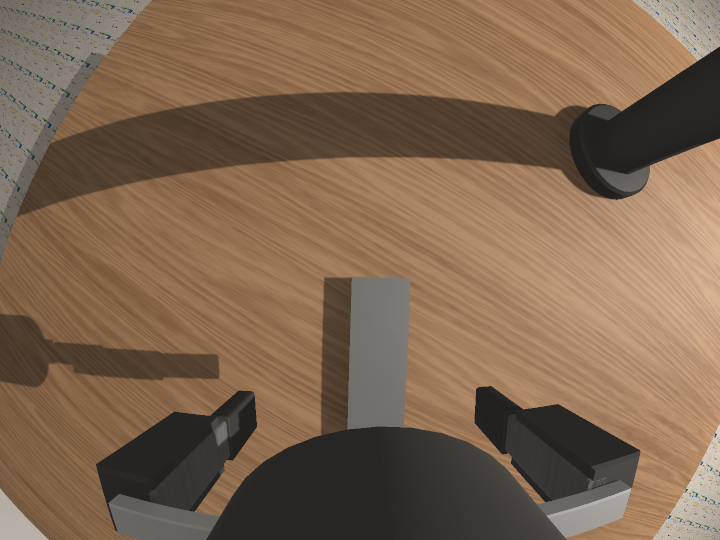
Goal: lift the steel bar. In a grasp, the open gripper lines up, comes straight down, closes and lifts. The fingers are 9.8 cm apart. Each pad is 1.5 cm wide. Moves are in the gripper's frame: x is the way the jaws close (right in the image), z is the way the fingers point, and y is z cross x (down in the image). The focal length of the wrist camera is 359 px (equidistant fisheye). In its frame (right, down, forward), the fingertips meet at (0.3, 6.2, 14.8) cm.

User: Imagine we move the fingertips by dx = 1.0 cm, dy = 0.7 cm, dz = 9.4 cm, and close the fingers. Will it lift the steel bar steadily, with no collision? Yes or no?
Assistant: No

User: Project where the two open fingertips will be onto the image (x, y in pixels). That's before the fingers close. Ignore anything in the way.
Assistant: (307, 375) and (446, 372)

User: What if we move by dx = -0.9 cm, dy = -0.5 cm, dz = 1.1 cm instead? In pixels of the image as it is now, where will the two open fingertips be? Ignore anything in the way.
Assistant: (243, 391) and (450, 390)

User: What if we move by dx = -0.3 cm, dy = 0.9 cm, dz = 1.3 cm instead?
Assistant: (257, 417) and (459, 414)
